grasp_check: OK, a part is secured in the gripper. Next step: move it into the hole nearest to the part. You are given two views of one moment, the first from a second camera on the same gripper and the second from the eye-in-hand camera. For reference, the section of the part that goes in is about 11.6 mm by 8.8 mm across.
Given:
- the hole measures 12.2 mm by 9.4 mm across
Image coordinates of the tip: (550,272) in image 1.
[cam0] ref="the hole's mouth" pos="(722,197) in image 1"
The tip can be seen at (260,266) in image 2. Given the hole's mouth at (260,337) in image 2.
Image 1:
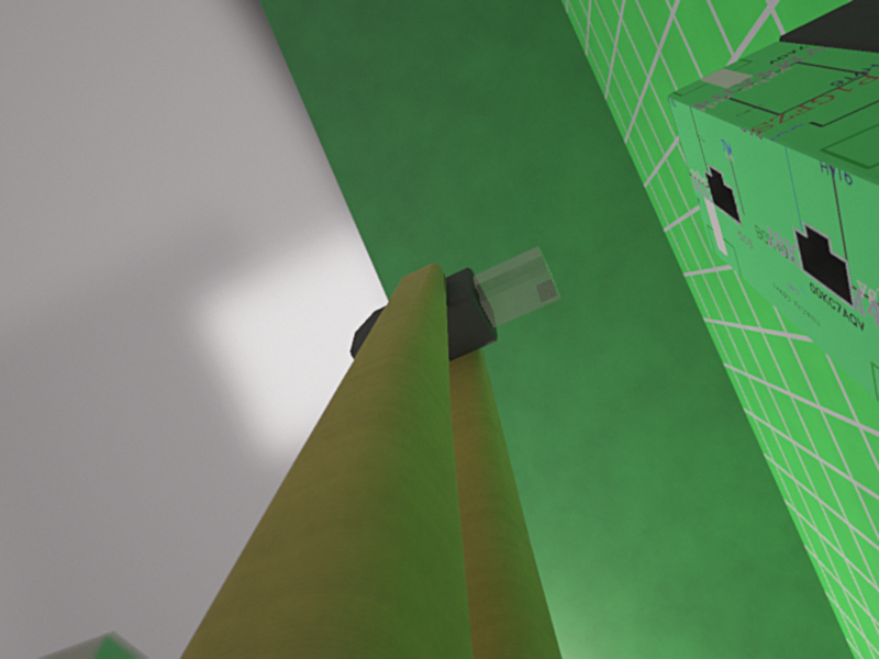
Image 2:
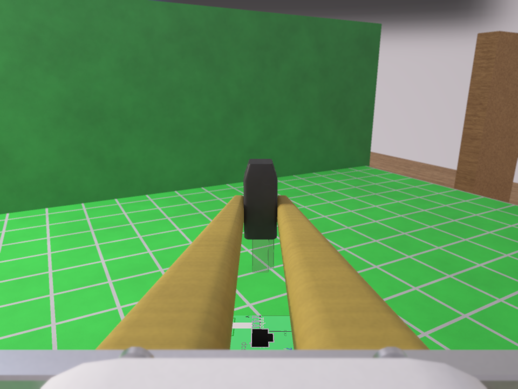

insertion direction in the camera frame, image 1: [0.89, -0.39, -0.23]
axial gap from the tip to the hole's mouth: 35.1 mm
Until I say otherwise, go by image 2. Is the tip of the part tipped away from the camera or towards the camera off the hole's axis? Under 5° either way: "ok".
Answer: ok
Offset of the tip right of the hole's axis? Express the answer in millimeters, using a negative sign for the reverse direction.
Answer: 0.0
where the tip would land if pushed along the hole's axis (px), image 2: (260,337)
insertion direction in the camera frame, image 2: [0.00, 0.96, 0.28]
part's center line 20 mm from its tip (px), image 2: (260,221)
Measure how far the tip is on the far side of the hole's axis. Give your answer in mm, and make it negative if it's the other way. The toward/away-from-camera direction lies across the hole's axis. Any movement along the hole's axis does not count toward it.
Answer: 0.0
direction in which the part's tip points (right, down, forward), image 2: [0.00, 0.96, 0.28]
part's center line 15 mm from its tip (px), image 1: (484,302)
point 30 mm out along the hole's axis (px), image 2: (260,277)
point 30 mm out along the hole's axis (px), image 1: (574,262)
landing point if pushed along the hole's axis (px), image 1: (722,197)
